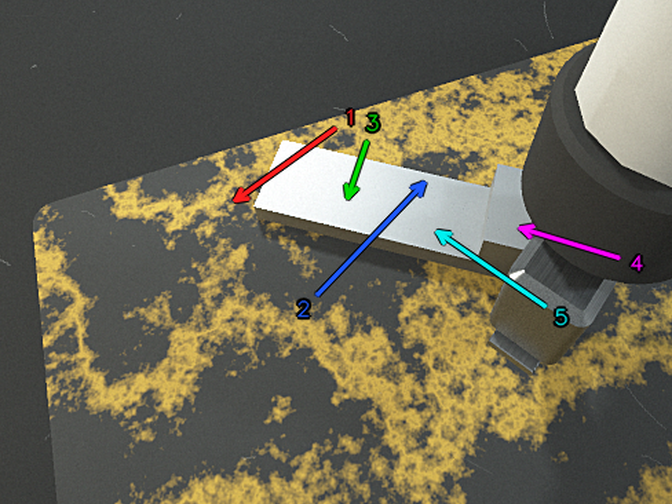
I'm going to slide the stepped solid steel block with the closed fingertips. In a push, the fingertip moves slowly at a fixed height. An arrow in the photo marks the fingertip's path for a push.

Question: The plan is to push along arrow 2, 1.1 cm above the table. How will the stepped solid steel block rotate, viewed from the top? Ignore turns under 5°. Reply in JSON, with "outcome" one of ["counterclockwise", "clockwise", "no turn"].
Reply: {"outcome": "clockwise"}
